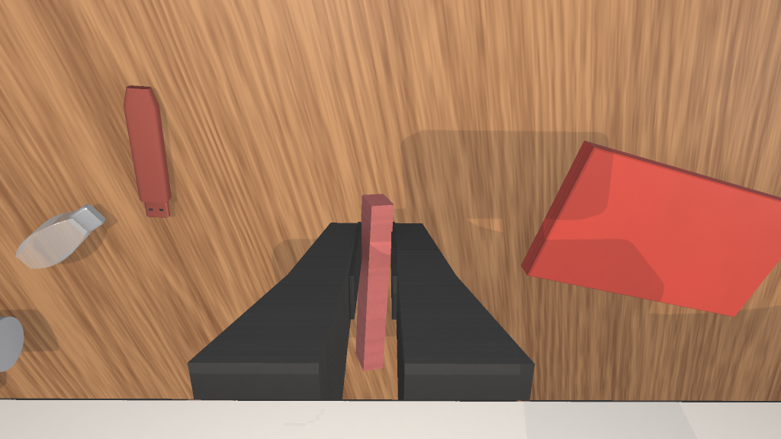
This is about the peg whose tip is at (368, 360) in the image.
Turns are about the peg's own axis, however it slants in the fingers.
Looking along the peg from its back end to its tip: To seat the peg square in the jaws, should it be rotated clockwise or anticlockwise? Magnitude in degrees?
Clockwise, 19°

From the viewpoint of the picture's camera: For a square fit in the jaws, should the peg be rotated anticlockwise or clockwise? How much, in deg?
Clockwise, 19°

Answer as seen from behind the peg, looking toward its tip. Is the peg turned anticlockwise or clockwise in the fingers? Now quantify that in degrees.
Anticlockwise, 19°

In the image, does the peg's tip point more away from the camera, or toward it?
Away
